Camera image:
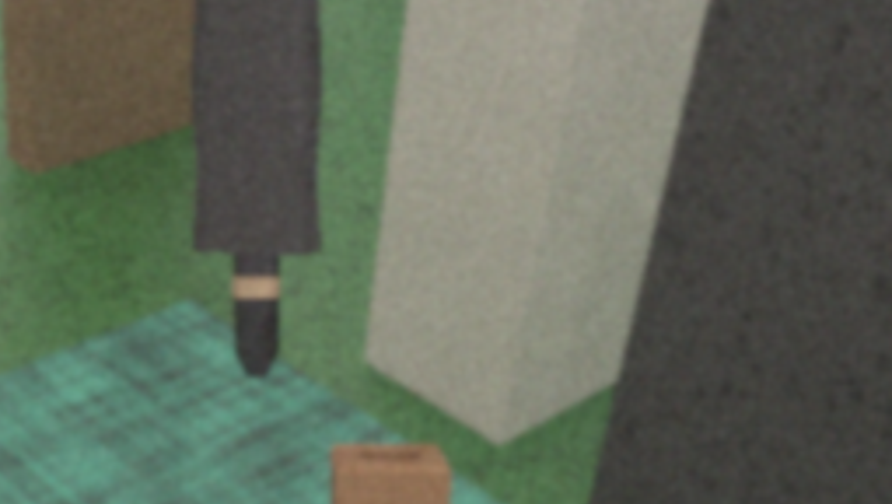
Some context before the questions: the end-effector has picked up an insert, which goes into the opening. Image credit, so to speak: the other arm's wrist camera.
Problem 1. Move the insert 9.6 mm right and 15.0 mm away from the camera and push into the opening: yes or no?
No. That move goes the wrong way. Twist the insert 16° counterclockwise, as seen from its rear end. Shift the insert 9.6 mm right and 15.0 mm towards the camera. Then push it straight in.

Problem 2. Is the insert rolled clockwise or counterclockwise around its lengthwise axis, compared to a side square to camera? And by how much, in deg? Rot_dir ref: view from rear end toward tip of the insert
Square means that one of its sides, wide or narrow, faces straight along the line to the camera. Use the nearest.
Hard to tell from this view: somewhere between 24° clockwise and 11° counterclockwise. A closer look or another angle would help.

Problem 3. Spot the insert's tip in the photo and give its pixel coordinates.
x=256, y=377

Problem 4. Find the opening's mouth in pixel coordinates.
x=389, y=454

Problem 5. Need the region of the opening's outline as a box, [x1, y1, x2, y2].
[359, 449, 419, 459]

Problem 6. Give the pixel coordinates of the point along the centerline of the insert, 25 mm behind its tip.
x=256, y=44

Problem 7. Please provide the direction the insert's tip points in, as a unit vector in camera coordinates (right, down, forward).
[0.00, 0.98, 0.22]

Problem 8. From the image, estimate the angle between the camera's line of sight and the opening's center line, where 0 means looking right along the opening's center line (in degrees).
75°

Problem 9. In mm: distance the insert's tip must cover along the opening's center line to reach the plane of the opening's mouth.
2.0 mm

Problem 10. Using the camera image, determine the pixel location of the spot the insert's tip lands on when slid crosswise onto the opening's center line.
x=389, y=425

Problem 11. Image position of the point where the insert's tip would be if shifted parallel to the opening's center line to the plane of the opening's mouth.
x=256, y=402

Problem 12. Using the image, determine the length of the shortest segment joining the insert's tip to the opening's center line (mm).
17.8 mm
